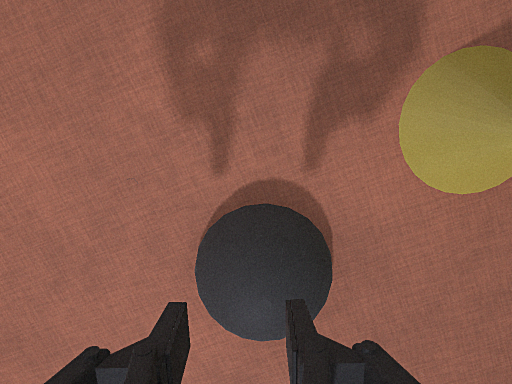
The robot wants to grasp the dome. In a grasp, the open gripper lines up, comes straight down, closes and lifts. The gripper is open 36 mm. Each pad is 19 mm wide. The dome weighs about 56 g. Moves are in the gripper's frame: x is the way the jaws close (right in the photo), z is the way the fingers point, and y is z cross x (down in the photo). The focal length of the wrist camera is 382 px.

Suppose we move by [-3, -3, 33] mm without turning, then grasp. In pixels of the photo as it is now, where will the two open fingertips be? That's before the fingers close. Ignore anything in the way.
[193, 275] and [273, 273]

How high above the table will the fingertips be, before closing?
25 mm

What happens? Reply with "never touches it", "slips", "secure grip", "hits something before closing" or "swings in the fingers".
hits something before closing

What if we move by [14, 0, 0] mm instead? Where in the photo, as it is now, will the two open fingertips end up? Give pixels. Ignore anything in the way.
[225, 323] and [322, 321]
